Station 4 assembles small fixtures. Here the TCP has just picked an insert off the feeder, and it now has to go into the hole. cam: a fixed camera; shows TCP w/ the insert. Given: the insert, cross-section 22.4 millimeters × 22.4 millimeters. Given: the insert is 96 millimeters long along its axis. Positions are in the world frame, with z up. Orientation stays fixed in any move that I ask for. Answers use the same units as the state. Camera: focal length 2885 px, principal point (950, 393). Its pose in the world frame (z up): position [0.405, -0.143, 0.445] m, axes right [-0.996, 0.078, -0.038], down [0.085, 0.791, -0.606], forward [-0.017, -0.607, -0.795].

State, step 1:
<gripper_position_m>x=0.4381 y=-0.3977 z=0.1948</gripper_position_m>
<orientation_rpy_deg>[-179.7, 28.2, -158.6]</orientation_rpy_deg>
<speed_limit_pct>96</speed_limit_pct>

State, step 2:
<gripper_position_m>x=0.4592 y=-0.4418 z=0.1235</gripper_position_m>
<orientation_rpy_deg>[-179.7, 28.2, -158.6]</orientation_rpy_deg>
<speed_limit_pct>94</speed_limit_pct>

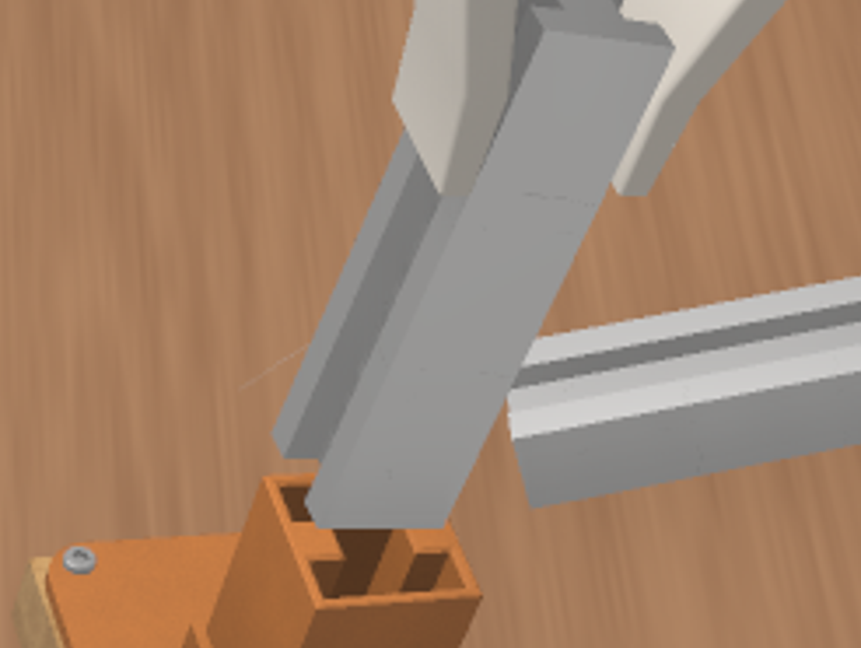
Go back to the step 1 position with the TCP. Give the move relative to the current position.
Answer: x=-0.0211 y=0.0441 z=0.0713
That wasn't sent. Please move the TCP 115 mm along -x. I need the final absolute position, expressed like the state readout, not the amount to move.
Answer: x=0.3442 y=-0.4418 z=0.1235
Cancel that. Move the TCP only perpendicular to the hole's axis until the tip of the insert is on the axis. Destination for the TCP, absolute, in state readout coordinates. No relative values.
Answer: x=0.4555 y=-0.4328 z=0.1234
